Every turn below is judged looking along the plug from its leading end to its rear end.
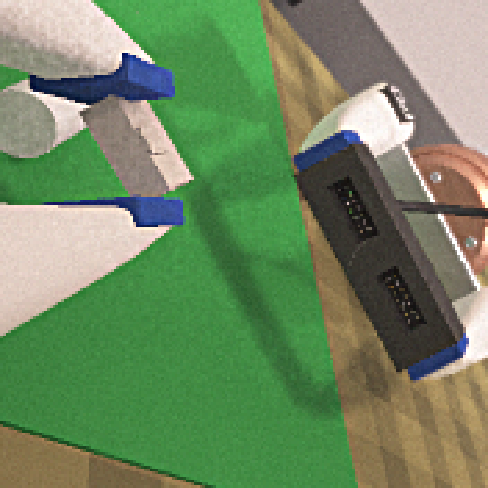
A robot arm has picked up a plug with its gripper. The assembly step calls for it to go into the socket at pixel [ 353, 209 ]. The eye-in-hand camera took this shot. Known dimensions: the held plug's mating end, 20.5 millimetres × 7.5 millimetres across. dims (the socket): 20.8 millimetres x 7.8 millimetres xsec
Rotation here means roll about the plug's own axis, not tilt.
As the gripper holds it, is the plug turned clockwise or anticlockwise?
clockwise
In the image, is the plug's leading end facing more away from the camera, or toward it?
away
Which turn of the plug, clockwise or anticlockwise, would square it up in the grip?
anticlockwise
